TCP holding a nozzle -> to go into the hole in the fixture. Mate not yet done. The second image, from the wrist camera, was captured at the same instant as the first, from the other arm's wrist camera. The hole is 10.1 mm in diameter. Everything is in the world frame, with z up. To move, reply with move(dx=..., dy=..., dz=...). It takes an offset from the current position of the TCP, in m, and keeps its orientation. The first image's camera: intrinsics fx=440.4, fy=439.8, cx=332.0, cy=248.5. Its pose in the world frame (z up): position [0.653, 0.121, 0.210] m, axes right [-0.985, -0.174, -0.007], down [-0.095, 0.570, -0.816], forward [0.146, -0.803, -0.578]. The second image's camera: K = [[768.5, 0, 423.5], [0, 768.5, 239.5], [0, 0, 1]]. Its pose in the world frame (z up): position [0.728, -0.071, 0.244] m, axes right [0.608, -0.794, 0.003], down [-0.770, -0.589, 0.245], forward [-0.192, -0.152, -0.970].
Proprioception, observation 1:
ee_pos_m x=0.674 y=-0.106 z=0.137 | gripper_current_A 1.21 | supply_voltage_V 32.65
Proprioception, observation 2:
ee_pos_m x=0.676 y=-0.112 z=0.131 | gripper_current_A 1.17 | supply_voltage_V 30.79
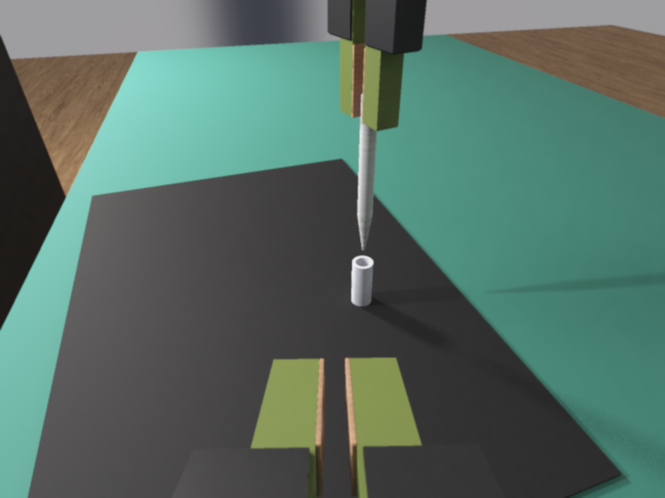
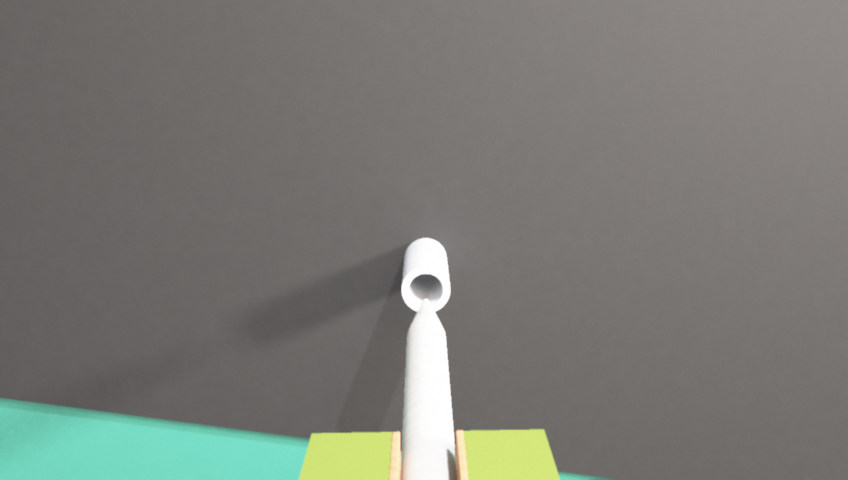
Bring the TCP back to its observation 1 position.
move(dx=-0.002, dy=0.006, dz=0.006)
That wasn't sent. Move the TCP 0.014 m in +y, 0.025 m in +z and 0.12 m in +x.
move(dx=0.120, dy=0.014, dz=0.025)
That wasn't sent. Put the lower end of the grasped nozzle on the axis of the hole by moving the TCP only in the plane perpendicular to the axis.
move(dx=0.000, dy=0.000, dz=0.000)
